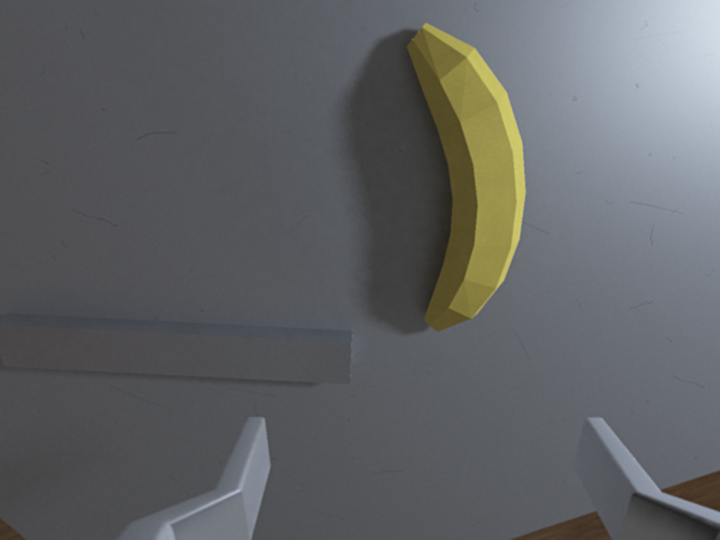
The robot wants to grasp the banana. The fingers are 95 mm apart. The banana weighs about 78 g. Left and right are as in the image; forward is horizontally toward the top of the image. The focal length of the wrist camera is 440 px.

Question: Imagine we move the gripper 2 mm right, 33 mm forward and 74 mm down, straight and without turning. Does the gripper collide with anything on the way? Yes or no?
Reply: No
